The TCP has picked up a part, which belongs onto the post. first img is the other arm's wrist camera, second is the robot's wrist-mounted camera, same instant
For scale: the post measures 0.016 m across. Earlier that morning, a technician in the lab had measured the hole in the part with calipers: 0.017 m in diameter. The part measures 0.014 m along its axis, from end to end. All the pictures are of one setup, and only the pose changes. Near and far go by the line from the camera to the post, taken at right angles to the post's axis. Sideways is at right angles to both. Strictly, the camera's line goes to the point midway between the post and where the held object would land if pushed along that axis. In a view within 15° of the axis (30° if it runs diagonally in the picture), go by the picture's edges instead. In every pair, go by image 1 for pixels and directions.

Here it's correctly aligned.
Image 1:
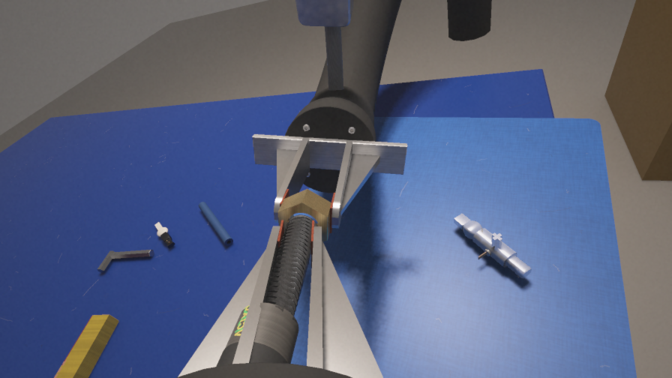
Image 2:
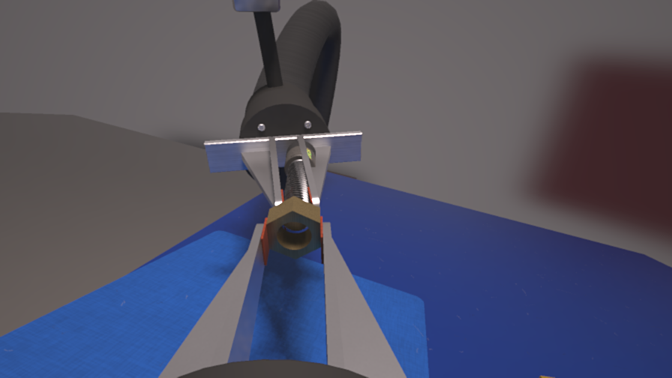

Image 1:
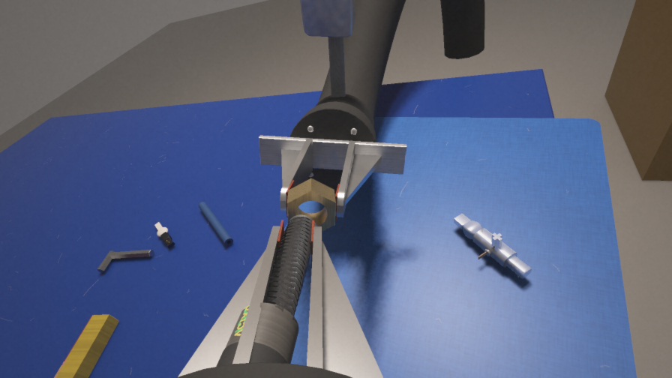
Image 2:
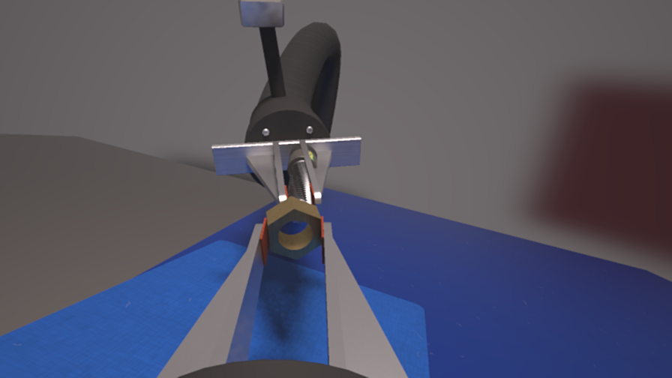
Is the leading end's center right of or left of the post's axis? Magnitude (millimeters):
Right, 2.3 mm
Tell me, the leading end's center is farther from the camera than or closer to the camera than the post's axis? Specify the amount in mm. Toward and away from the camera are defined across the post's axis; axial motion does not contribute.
Closer, 1.6 mm
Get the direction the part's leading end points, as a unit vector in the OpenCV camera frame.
[0.05, 0.49, -0.87]

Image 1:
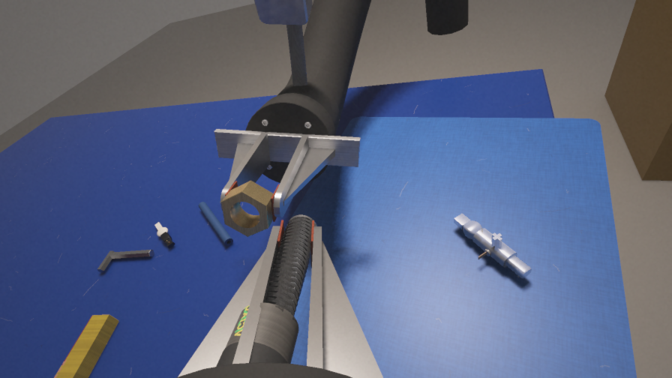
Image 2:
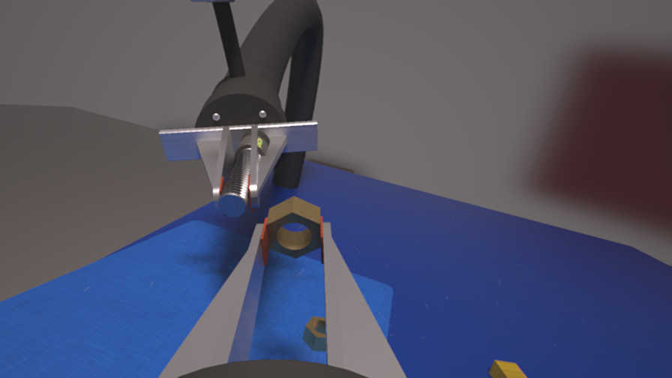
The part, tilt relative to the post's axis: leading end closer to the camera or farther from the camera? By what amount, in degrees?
Closer, 1°
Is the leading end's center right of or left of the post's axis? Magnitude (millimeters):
Left, 30.0 mm
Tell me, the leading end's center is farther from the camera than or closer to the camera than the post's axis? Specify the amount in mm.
Farther, 17.2 mm
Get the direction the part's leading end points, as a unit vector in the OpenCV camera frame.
[-0.13, 0.46, -0.88]
